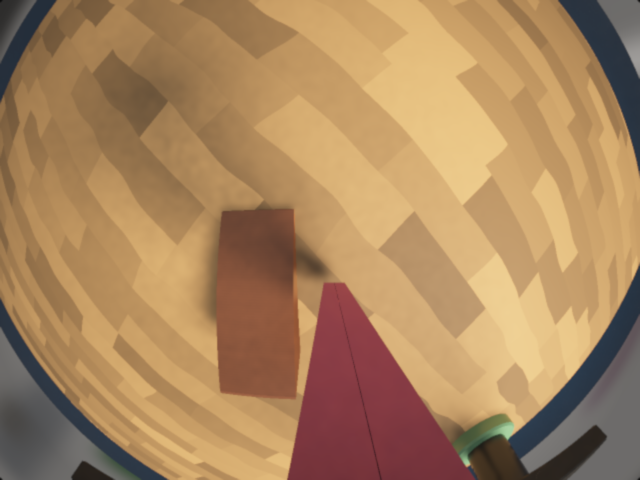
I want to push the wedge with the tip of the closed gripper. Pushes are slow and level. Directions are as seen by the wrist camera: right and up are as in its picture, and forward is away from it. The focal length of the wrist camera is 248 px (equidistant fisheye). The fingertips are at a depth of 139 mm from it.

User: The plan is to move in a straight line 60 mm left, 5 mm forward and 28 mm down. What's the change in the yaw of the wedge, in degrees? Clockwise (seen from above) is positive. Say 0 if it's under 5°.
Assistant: 0

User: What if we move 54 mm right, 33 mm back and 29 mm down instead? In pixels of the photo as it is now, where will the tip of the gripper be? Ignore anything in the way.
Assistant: (442, 352)

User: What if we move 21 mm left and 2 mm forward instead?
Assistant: (297, 287)

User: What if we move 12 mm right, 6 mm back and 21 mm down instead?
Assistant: (354, 326)
